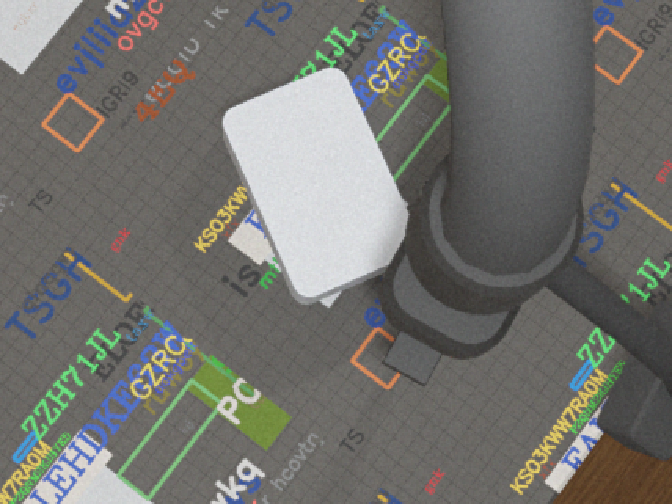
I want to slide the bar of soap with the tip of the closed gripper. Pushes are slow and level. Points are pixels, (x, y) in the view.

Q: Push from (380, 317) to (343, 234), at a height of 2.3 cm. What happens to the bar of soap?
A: It slides along with almost no turn.
